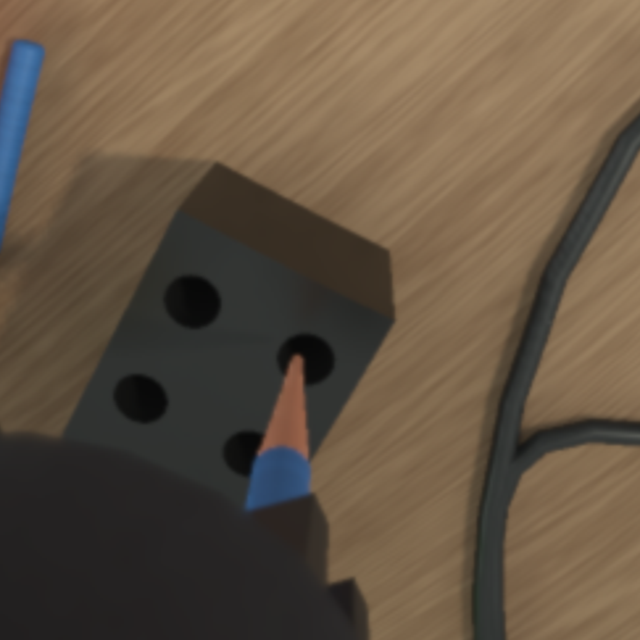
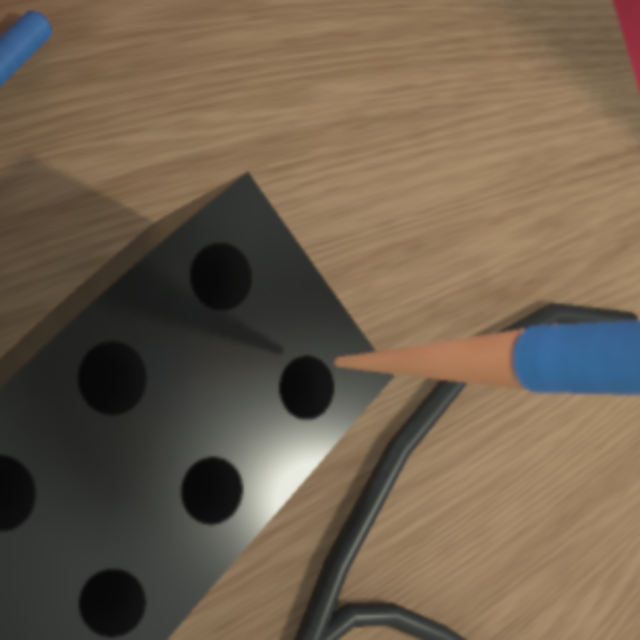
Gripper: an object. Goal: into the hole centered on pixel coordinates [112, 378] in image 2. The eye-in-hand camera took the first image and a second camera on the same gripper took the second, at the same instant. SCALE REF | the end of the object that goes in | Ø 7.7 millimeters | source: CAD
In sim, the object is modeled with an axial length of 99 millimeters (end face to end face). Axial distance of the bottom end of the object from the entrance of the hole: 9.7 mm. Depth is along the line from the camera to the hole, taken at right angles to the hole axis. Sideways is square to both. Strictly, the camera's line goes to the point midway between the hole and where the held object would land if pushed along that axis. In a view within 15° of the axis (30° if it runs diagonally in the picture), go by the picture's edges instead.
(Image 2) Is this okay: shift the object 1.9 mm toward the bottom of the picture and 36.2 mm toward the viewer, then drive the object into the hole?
Yes. It's already straight, so go ahead.
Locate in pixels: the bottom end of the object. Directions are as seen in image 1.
[296, 358]
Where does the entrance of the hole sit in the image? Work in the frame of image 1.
[140, 399]
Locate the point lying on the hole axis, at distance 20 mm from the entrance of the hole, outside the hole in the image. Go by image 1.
[117, 442]
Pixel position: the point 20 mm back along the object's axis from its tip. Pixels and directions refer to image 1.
[291, 403]
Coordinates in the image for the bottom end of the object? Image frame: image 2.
[338, 362]
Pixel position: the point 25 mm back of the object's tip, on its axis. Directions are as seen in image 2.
[437, 360]
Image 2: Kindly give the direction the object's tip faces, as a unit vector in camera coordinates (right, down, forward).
[-0.68, 0.00, 0.74]
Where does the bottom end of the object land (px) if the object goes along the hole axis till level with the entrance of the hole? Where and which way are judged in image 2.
[309, 363]
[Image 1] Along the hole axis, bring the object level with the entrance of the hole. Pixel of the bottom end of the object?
[300, 340]
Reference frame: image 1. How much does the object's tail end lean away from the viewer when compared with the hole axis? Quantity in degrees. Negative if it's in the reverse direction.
0
